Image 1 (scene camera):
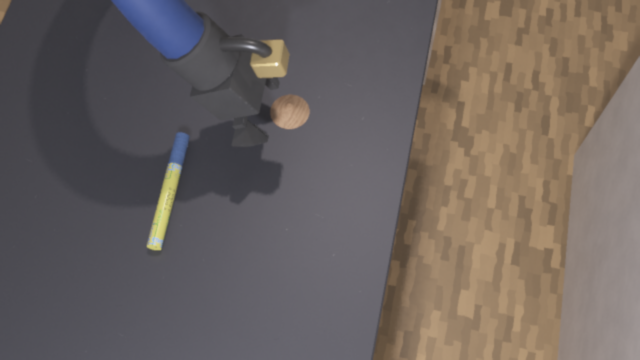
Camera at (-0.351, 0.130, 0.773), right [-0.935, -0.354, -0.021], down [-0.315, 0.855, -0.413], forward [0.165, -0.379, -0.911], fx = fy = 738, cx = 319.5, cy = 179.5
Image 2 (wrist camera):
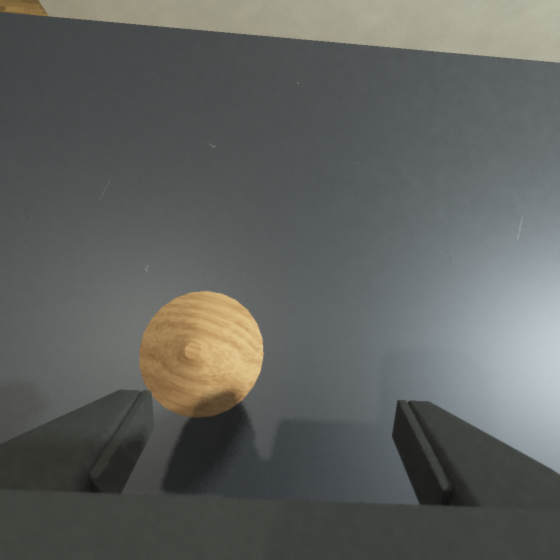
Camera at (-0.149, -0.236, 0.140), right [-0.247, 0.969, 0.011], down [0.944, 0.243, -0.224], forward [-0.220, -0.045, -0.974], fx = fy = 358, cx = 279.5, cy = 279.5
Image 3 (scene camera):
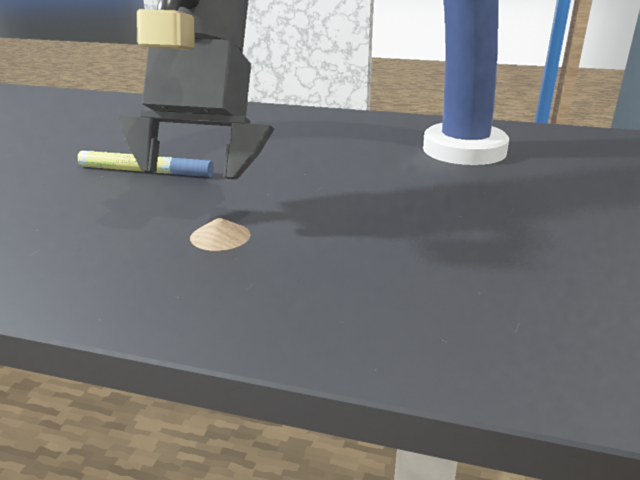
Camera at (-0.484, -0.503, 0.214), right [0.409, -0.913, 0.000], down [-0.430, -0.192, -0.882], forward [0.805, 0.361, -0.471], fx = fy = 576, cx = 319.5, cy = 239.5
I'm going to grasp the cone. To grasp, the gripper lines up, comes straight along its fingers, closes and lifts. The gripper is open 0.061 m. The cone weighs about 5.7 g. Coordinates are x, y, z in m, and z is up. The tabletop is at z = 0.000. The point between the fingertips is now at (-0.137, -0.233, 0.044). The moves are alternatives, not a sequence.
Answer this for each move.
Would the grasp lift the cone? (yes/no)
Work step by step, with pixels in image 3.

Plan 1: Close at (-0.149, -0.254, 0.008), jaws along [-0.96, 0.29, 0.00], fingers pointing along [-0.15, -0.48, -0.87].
Open fingertips: (175, 239) and (235, 213)
Their height above the table: 0.008 m
Way in: clear.
The fingers overlap it by 0.002 m from their tips.
They meet a corner or a slope.
That's too steep for friction to hold.
Answer: no

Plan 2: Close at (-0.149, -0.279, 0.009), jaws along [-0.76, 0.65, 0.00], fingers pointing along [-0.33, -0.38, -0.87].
Open fingertips: (194, 238) and (269, 223)
Their height above the table: 0.009 m
Way in: clear.
The fingers overlap it by 0.007 m from their tips.
They meet a corner or a slope.
That's too steep for friction to hold.
Answer: no
